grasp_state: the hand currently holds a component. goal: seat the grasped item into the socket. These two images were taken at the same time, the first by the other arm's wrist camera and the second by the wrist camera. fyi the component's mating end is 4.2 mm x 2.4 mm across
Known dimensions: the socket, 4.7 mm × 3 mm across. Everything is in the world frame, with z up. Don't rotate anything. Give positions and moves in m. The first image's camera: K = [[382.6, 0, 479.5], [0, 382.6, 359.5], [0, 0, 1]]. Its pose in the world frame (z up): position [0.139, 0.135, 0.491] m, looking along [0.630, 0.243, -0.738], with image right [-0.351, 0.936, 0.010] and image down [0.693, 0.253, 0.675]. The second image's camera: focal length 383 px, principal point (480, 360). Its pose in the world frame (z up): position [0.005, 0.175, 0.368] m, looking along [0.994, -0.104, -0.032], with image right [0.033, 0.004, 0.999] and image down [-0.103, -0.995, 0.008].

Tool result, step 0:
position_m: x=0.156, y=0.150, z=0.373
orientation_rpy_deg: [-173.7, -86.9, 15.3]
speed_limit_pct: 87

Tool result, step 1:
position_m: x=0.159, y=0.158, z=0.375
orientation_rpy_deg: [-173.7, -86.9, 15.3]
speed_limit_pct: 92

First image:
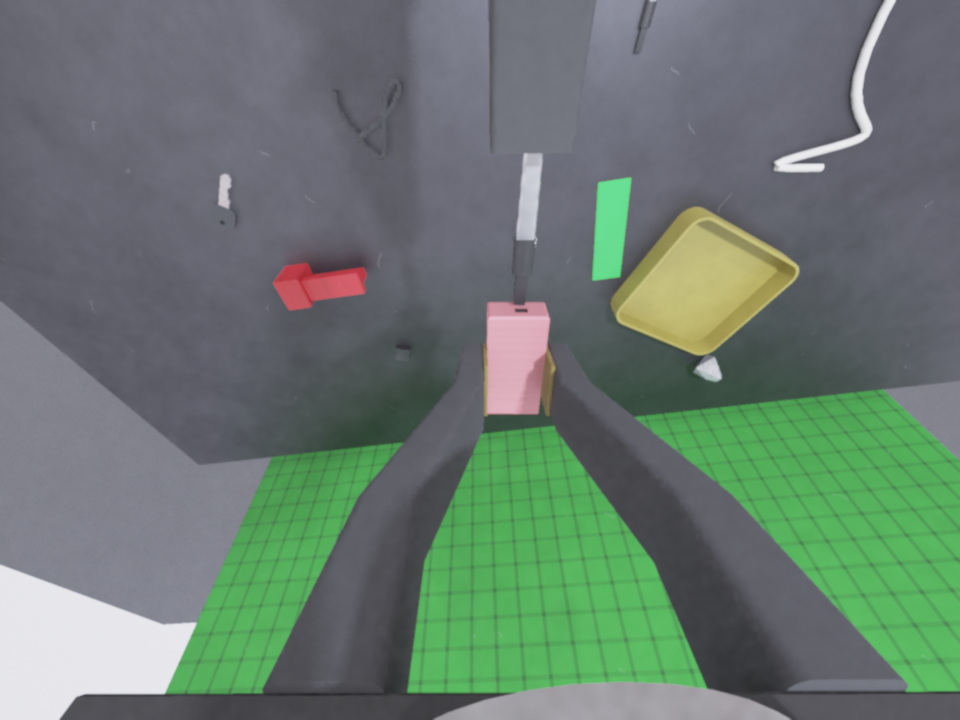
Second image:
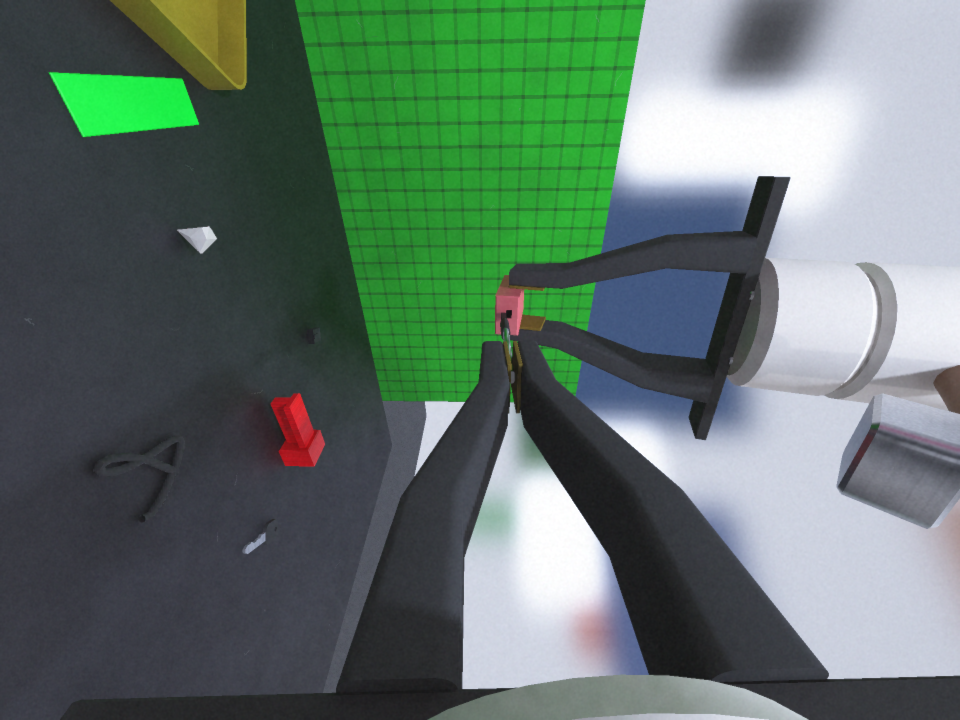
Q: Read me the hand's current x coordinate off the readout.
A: 0.159
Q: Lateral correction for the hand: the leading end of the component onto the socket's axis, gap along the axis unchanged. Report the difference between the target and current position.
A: x=-0.001, y=0.000, z=0.003
